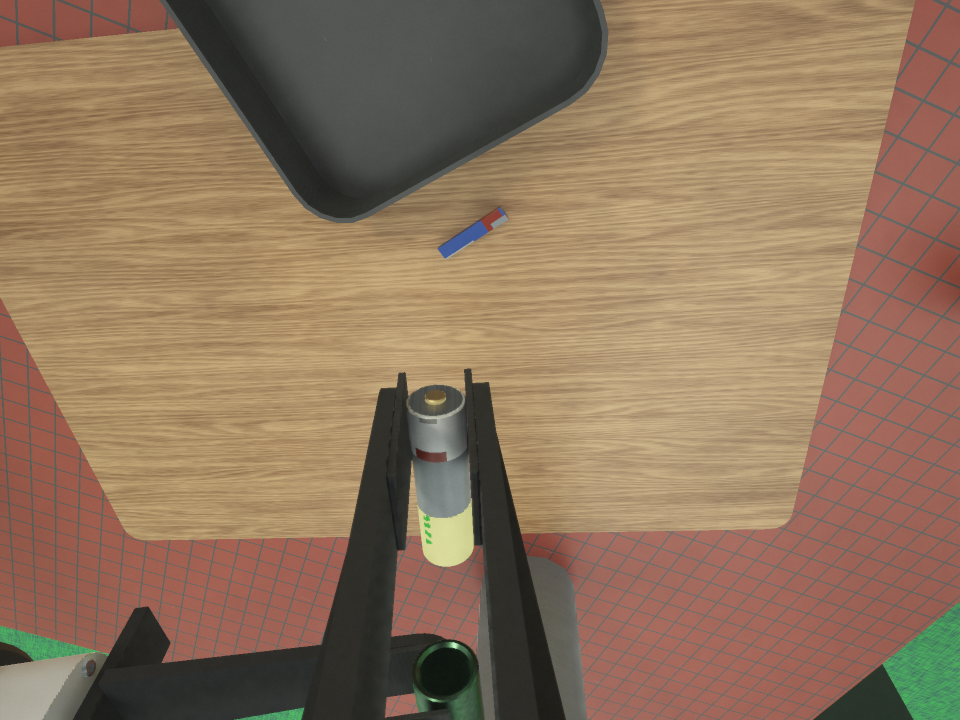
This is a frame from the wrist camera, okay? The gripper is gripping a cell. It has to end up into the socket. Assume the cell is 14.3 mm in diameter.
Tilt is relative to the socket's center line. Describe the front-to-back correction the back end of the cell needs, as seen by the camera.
Leaning away from the camera
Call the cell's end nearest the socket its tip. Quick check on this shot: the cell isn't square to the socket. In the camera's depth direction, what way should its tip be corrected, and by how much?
Toward the camera, 3°
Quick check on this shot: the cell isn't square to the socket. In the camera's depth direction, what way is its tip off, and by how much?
Away from the camera, 3°
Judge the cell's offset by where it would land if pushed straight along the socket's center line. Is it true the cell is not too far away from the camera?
No
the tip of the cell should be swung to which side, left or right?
right
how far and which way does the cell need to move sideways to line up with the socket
5.9 mm left
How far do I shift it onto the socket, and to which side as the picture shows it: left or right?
5.9 mm to the left
